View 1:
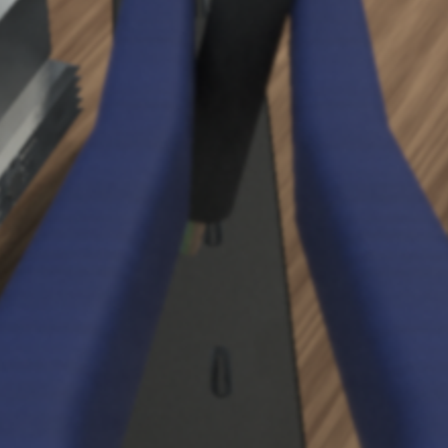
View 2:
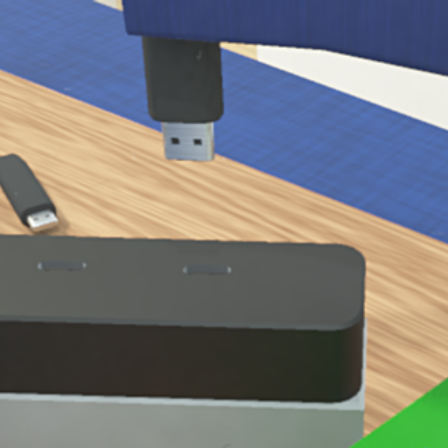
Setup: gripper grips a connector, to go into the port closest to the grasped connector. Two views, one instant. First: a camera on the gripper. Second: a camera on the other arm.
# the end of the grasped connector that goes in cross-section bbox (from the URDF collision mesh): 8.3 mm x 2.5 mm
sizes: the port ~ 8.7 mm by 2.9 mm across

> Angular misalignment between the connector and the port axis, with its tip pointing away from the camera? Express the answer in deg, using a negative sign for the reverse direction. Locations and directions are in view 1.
0
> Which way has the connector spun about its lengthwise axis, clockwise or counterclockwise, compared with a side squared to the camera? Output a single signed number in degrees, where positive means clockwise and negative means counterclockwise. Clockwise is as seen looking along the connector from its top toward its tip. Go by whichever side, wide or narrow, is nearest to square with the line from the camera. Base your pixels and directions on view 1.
-9
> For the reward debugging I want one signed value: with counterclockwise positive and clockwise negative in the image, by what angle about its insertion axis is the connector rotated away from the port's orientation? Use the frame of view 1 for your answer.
-3°
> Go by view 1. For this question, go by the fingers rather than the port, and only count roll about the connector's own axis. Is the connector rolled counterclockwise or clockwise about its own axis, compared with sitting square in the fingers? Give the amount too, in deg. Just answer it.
0°
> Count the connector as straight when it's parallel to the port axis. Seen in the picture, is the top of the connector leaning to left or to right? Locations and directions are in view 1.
right
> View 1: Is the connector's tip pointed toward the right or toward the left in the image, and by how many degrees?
Toward the left, 12°
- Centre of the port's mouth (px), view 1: (221, 371)
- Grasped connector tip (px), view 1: (188, 232)
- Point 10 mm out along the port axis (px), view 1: (220, 319)
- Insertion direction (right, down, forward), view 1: [0.00, 0.82, 0.57]
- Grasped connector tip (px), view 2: (189, 158)
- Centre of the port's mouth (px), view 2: (206, 269)
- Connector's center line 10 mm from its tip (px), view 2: (185, 98)
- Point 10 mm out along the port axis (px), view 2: (201, 225)
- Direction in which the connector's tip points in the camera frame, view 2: [-0.02, 0.87, 0.49]
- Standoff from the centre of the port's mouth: 25.8 mm
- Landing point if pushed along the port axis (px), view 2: (204, 282)
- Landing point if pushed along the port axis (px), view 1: (191, 373)
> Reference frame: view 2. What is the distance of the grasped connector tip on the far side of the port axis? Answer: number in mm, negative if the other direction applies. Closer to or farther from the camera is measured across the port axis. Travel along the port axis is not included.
-3.8
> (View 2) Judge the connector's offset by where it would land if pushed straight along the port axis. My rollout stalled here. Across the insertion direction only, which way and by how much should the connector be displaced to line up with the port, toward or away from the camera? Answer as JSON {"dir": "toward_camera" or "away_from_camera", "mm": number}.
{"dir": "away_from_camera", "mm": 3.8}
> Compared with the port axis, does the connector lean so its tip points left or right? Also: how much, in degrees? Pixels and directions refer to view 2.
3° left
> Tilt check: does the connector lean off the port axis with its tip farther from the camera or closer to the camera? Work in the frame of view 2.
Closer
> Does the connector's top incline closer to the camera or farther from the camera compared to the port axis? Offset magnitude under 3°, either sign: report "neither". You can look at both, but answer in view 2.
Farther
